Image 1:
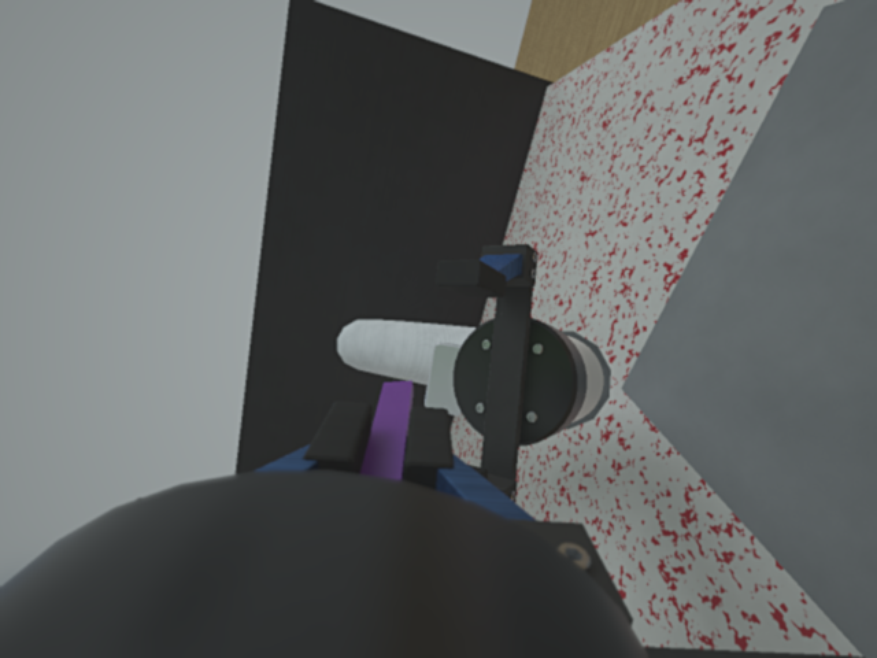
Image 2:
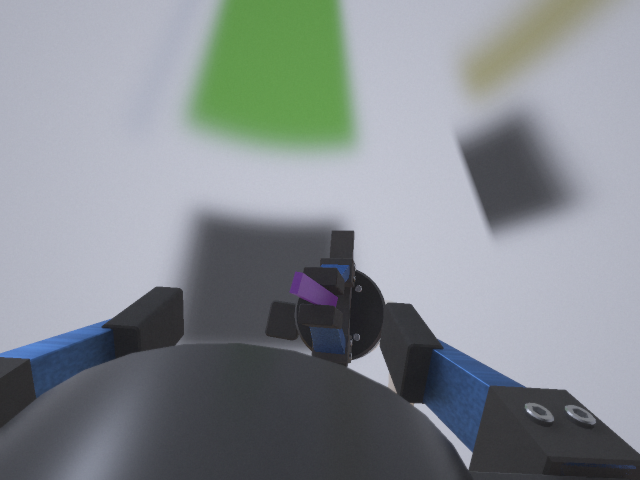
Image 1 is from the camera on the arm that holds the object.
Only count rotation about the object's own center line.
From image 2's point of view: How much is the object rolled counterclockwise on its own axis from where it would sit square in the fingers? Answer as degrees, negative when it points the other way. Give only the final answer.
-10

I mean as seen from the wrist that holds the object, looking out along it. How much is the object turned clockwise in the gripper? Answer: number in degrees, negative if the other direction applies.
-10

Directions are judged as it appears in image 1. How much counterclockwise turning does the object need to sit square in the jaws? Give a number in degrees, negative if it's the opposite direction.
-10

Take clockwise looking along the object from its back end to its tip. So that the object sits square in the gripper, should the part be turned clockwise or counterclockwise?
clockwise
